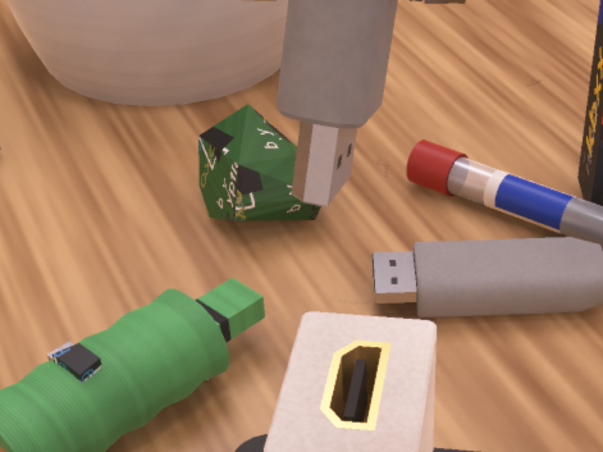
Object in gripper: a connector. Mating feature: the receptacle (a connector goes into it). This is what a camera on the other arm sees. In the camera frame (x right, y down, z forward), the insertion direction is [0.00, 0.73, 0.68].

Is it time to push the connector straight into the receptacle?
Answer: No. Swing the connector's tail end 10° to the left and 18° nearer to the camera, pivoting on its tip. Twist it 2° anticlockwise, as seen from its tail end. Move the connector 3.2 mm to the right. Then push it straight in.
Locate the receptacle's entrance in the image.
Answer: [355, 382]
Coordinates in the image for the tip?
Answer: [320, 188]
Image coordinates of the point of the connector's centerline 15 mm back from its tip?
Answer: [338, 54]
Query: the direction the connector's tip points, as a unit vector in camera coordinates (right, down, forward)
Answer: [-0.16, 0.90, 0.41]
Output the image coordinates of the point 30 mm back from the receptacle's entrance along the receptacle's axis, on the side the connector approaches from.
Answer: [347, 190]
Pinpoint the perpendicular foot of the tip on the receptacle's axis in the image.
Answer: [347, 186]
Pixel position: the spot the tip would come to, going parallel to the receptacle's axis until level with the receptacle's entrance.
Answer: [331, 385]
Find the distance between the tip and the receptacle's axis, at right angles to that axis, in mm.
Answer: 3.2
